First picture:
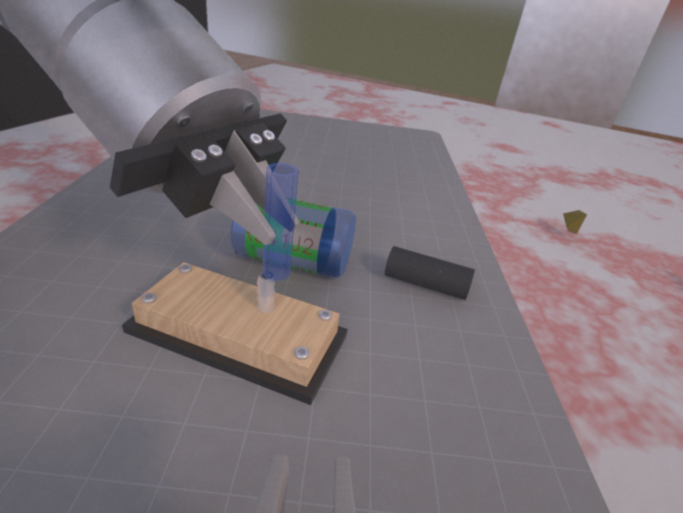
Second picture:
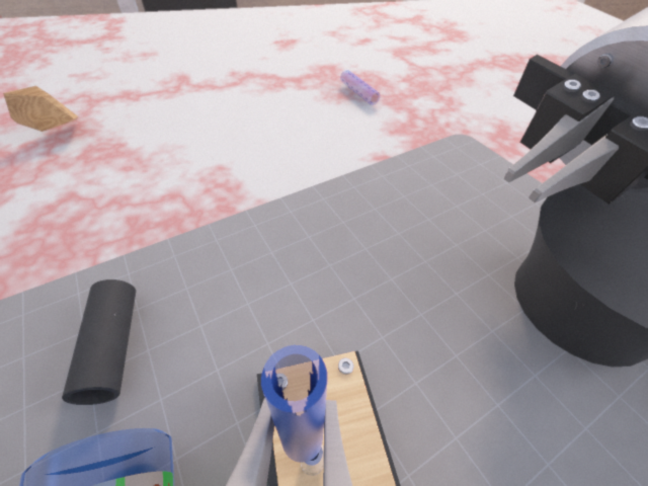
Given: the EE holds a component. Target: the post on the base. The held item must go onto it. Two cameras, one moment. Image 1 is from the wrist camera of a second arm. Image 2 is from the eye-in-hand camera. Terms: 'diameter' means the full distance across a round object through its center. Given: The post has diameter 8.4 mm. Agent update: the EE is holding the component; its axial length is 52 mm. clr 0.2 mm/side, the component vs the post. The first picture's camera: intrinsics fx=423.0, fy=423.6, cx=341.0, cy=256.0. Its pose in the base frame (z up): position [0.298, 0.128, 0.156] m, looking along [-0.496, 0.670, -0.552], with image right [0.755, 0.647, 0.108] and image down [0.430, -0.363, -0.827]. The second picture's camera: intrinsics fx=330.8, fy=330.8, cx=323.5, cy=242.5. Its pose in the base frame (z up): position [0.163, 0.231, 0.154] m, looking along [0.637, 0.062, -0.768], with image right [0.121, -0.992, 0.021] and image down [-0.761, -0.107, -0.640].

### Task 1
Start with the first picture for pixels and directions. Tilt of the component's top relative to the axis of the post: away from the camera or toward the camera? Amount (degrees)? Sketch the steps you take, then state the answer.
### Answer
Bottom at [276, 273]
50 mm back along its center line: [282, 173]
If it were straight, that would be at [279, 171]
The difference has a component of 1.2 px toward the camera
At about 1.01 px/mm, that's 1.2 / 1.01 = 1.2 mm
Its top leans asin(1.2 / 50) = 1° that way, so its bottom points away from the camera
Final answer: Toward, 1°
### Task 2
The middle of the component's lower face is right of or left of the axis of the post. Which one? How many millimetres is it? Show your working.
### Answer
Bottom at [276, 273], post at [266, 275]
Gap along the axis ≈ 1.3 mm
Pushed straight on, it lands at [276, 275]
Its miss has a component of 10.2 px right
Scale that way ≈ 2.19 px/mm
Offset = 10.2 / 2.19 = 4.7 mm
Final answer: Right, 4.7 mm
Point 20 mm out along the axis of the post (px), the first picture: [266, 238]
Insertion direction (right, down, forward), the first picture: [-0.11, 0.83, 0.55]
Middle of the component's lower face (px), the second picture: [302, 438]
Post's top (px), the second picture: [311, 452]
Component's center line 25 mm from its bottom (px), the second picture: [299, 415]
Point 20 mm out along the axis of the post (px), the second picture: [311, 440]
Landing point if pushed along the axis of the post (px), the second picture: [302, 439]
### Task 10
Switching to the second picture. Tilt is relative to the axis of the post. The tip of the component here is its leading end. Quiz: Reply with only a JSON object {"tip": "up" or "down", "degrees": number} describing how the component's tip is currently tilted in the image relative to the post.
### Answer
{"tip": "down", "degrees": 2}
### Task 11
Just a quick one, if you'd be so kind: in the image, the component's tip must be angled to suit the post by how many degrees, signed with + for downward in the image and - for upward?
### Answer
-2°
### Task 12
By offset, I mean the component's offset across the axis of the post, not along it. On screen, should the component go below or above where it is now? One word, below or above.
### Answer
below
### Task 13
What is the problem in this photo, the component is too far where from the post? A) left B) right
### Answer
A
